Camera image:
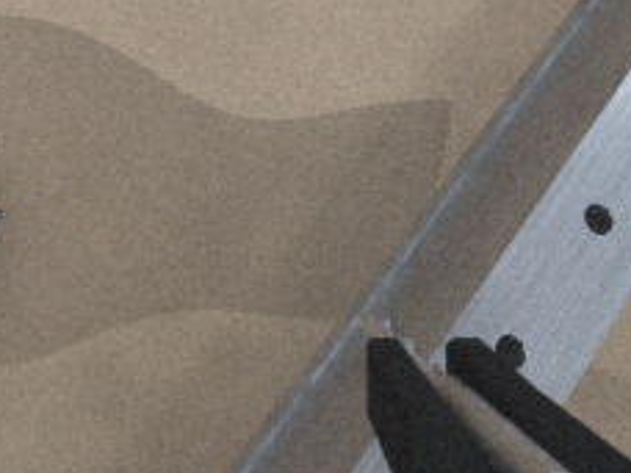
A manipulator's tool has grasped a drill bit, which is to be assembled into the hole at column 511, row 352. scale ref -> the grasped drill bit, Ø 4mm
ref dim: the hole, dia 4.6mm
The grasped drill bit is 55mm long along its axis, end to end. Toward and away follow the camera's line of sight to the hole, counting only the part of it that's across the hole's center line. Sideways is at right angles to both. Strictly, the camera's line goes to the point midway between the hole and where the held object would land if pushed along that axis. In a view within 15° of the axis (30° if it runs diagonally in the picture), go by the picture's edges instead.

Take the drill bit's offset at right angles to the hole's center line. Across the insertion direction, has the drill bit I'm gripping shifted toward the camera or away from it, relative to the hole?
It has shifted toward the camera.

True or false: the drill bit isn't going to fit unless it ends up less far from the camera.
False

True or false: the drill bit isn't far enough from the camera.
True

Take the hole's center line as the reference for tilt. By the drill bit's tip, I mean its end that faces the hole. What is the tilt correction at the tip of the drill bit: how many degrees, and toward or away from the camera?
10° toward the camera

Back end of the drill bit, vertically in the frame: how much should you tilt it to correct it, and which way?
5°, up
